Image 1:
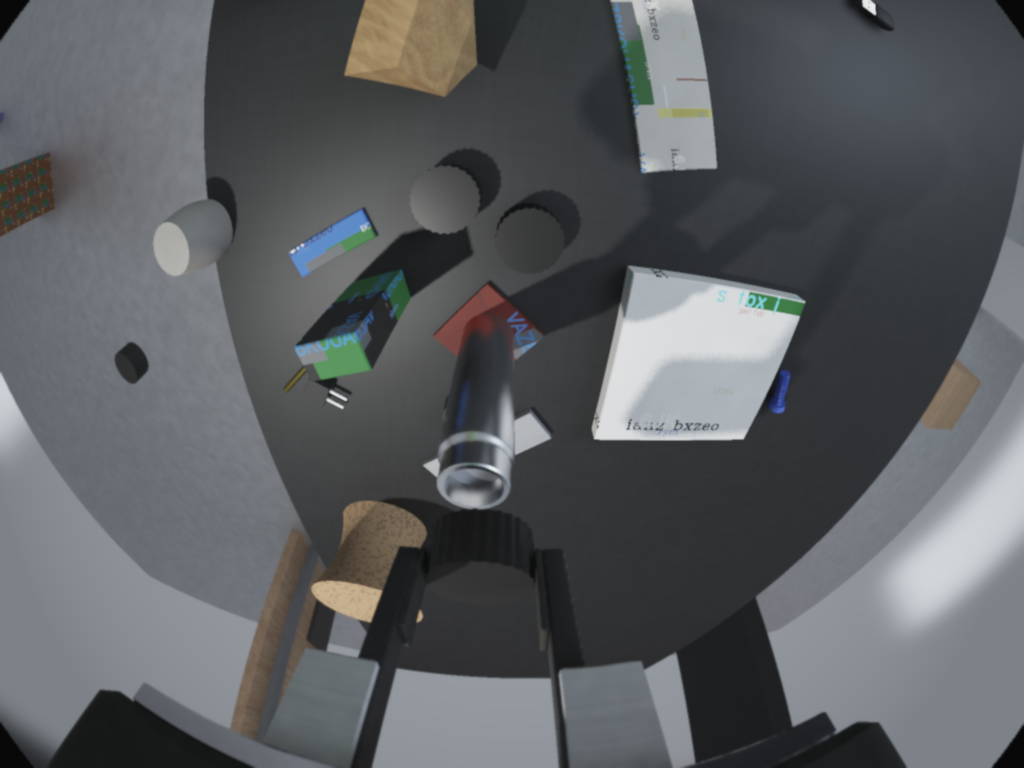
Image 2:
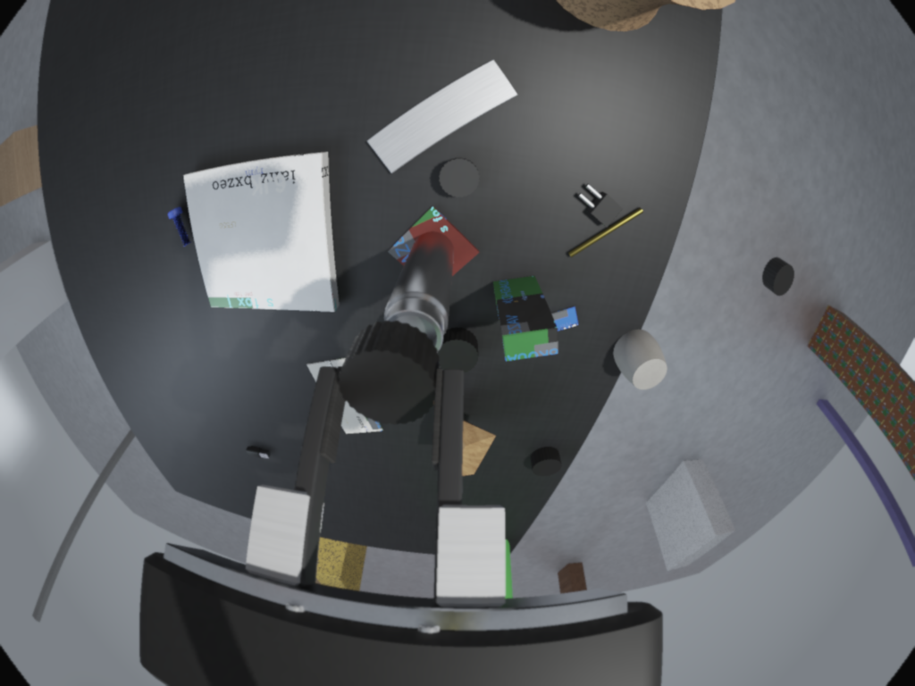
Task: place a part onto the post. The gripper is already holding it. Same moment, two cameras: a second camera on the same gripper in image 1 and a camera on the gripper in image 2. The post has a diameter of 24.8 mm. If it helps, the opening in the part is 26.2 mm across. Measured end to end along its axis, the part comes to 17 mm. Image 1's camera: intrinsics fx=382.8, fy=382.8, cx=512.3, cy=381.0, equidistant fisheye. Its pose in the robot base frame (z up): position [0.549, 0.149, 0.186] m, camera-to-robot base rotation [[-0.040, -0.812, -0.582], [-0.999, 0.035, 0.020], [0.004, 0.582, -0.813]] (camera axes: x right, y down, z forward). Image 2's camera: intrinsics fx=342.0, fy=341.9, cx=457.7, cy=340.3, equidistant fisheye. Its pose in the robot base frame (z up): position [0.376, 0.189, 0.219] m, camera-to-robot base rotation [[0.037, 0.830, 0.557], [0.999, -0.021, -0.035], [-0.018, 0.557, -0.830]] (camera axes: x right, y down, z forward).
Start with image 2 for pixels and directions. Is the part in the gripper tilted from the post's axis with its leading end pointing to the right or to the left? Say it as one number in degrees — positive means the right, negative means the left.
0.2
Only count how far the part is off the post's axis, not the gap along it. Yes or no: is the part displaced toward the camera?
Yes
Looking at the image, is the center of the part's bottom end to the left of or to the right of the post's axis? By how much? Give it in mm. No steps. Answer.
4 mm left
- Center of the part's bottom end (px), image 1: (482, 537)
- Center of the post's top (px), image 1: (473, 488)
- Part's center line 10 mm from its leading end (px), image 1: (480, 565)
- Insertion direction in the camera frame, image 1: [0.00, -0.58, 0.81]
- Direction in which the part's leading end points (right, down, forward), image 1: [-0.01, -0.58, 0.81]
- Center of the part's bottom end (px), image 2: (394, 358)
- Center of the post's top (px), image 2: (411, 337)
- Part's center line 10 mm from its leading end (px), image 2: (389, 377)
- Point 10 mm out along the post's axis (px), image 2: (408, 352)
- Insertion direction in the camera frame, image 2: [0.02, -0.56, 0.83]
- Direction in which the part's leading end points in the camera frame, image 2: [0.02, -0.56, 0.83]
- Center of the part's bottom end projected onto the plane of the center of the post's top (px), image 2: (402, 332)
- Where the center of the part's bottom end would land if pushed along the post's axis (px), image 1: (484, 493)
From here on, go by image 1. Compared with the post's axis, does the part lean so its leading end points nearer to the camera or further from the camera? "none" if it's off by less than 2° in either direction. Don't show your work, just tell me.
none
